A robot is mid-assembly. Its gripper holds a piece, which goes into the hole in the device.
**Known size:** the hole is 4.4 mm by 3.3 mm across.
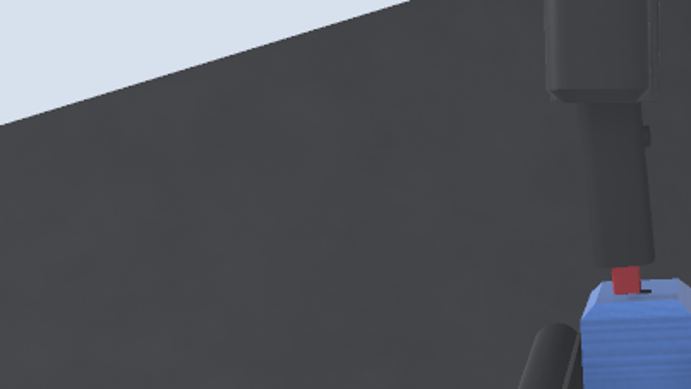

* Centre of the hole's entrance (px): (637,291)
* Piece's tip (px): (627,291)
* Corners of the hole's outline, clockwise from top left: (624,290), (651,289), (651,293), (623,294)
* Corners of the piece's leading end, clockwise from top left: (615,289), (641,288), (640,293), (613,295)
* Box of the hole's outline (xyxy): [623, 289, 651, 294]
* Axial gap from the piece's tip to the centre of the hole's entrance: 1.1 mm
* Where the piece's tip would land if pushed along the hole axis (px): (628,298)
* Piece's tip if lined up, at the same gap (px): (637,285)
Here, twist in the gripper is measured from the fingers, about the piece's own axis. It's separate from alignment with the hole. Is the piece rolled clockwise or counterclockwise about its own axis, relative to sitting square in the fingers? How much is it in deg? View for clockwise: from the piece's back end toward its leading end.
Hard to tell from this view: probably between 7° clockwise and 23° counterclockwise. A closer look or another angle would help.
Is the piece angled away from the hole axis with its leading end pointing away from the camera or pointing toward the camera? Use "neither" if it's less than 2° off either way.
Away
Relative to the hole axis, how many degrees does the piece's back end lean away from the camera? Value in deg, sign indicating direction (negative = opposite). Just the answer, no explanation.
-4
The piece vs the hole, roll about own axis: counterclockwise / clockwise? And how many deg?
Can't tell exactly from this view: probably between 17° clockwise and 14° counterclockwise. I'd look again from closer, or from another side.
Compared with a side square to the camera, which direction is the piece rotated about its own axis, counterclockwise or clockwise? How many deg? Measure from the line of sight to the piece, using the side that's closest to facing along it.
Unclear from this view: somewhere between 18° clockwise and 13° counterclockwise. A closer look or another angle would help.
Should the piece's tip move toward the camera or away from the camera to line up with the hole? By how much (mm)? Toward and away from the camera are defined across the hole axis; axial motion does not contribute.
4.7 mm away
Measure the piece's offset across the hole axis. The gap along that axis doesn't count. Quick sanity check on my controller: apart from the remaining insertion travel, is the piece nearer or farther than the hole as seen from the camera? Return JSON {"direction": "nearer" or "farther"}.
{"direction": "nearer"}
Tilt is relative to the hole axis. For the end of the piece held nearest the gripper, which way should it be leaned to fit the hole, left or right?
right
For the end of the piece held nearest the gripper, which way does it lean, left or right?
left
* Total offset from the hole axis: 5.0 mm
